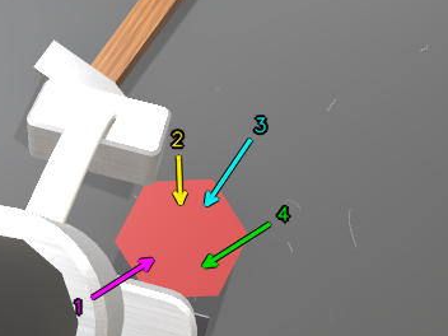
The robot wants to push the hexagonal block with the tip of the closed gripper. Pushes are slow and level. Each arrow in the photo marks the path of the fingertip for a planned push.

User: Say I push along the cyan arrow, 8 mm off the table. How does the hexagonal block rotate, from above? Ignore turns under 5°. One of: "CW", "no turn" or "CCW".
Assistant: no turn
